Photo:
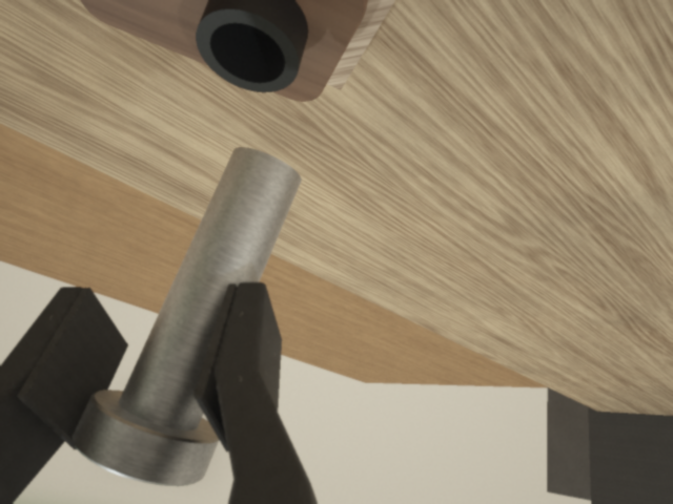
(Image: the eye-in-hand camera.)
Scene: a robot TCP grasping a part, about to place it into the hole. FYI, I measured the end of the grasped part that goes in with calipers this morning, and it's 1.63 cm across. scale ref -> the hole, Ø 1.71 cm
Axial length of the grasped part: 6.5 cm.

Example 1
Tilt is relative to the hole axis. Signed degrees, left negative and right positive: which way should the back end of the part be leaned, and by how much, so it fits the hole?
+7°
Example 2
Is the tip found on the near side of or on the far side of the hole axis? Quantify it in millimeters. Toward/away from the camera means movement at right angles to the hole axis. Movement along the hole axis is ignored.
far side, 5.8 mm
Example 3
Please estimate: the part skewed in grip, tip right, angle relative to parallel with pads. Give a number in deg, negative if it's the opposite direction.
21
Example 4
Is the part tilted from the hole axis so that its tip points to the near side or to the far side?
near side
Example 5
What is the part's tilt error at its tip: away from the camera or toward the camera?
The tip is off by 14° toward the camera.
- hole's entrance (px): (247, 55)
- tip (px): (267, 166)
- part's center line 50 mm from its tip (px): (172, 383)
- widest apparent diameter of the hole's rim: 80 px
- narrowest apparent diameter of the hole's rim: 53 px
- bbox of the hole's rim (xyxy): [209, 23, 285, 83]
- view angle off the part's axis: 73°
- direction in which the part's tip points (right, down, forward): [0.36, -0.91, 0.19]
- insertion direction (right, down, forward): [0.18, -0.90, 0.39]
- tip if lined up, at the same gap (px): (220, 135)
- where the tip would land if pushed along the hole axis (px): (289, 89)
